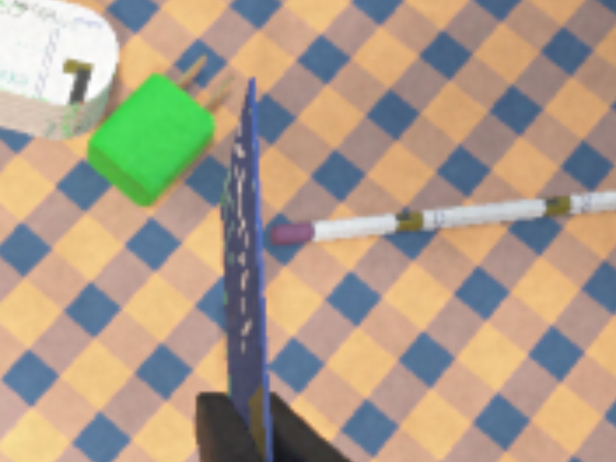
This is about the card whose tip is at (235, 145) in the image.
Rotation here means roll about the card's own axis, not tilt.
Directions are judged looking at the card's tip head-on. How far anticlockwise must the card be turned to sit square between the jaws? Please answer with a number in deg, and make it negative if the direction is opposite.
7
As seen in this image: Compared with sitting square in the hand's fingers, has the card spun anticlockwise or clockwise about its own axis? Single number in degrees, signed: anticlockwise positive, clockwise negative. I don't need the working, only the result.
7
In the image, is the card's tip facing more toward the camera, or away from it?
away
